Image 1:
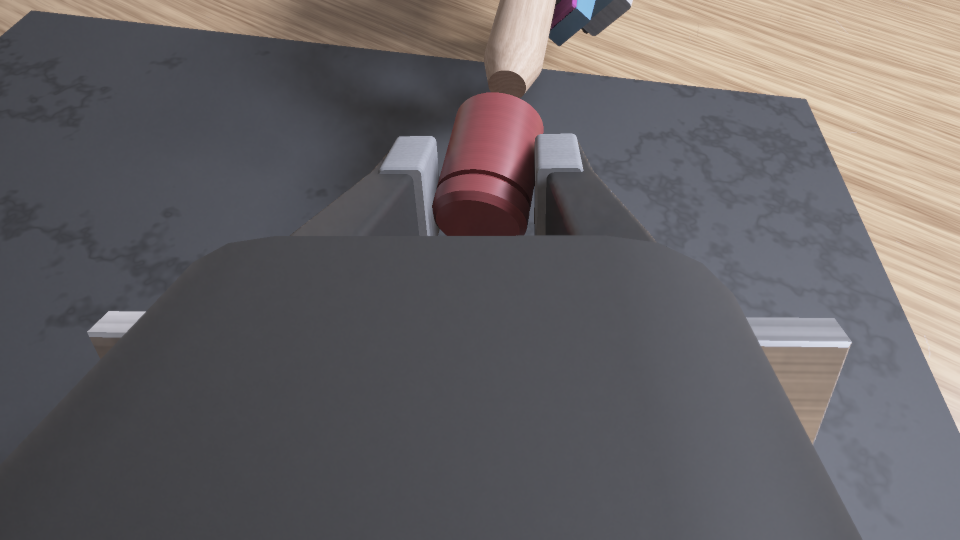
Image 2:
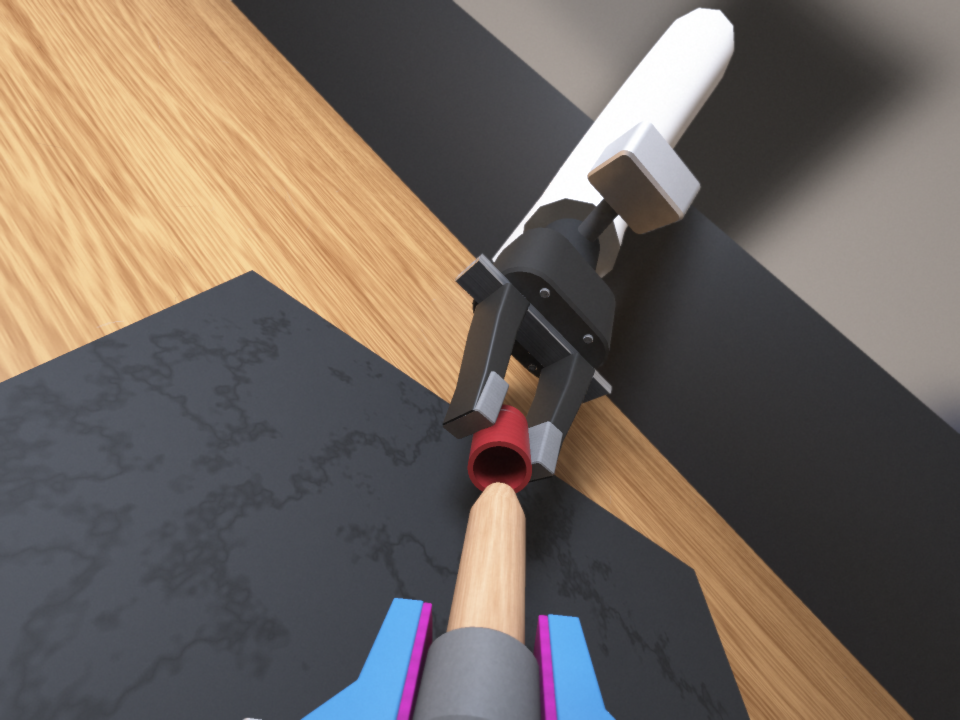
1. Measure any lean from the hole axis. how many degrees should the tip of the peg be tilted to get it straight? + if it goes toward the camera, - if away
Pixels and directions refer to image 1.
-3°
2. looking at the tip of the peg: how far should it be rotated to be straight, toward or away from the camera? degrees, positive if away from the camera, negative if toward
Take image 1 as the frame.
+3°
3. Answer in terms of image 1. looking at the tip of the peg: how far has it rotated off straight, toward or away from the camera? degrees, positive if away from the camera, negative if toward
-3°
